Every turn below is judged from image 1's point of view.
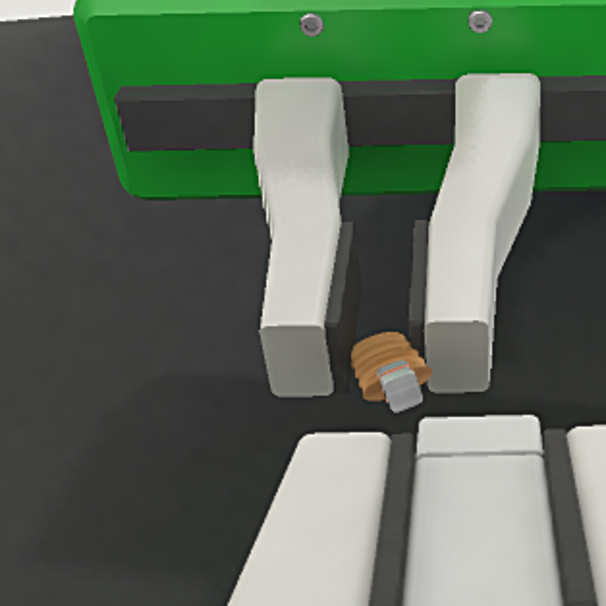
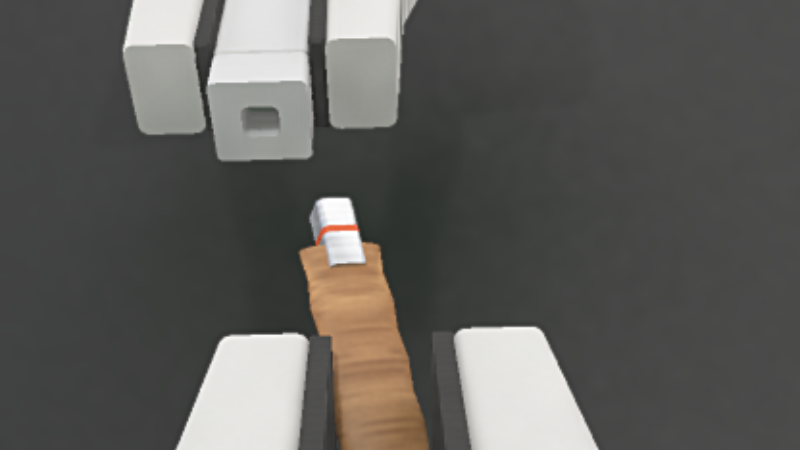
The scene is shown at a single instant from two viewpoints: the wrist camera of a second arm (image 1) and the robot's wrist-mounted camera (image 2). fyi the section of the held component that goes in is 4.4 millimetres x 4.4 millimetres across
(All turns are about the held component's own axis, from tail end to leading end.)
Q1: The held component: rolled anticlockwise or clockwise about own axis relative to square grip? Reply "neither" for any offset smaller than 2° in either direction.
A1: Anticlockwise
